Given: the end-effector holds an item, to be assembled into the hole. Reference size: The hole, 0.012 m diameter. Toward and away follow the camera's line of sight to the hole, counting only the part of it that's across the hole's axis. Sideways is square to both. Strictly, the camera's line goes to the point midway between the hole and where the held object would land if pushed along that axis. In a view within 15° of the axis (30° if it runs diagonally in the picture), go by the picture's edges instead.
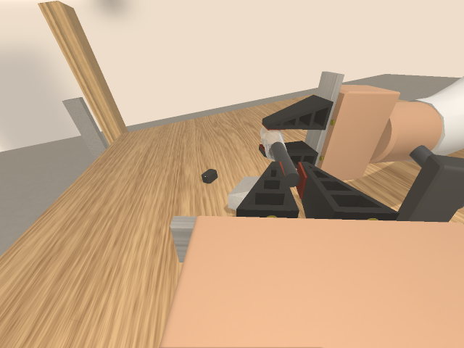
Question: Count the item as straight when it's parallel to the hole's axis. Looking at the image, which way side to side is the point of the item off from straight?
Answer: Left

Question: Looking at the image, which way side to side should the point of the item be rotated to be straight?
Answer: Right

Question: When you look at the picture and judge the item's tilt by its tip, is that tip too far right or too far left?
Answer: The tip is too far left.

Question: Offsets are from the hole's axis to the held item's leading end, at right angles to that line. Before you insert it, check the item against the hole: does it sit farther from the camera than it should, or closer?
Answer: Closer

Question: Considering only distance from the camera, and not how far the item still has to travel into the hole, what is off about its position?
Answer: It is too close to the camera

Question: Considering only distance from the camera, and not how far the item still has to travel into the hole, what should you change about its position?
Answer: Move it farther from the camera

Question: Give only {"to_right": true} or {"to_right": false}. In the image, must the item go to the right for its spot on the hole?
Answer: {"to_right": false}

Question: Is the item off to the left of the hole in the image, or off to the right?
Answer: It's off to the right.

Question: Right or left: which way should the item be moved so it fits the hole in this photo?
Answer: left
